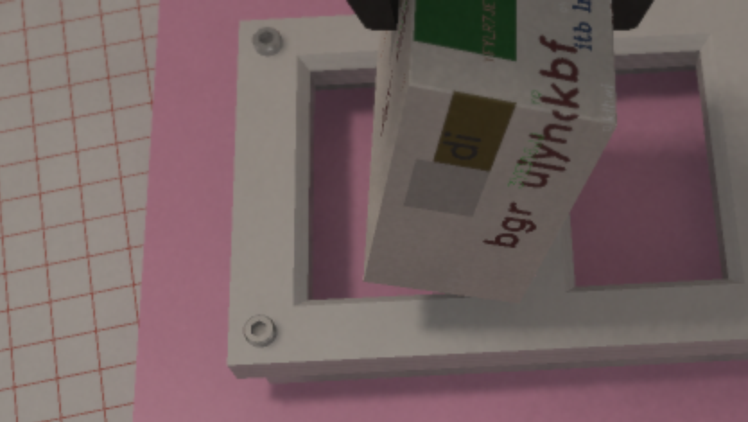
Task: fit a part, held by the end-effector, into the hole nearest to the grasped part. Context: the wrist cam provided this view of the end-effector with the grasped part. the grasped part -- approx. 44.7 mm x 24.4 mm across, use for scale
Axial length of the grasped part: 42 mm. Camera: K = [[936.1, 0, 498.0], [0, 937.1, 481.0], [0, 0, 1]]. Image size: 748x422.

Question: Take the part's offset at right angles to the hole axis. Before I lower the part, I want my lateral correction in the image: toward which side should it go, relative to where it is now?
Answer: The left.
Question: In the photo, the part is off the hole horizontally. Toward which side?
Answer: The right side
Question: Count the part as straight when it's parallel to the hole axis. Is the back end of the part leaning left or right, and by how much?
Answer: Right, 16.1°
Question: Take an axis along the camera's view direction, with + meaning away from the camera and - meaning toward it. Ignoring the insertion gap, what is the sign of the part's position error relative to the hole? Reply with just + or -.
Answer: -
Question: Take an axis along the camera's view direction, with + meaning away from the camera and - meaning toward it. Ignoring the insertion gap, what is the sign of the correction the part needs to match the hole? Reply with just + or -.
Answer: +
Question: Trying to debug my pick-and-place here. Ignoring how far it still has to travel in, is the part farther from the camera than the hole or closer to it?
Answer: Closer
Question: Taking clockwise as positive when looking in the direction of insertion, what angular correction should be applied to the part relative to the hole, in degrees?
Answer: -3.5°
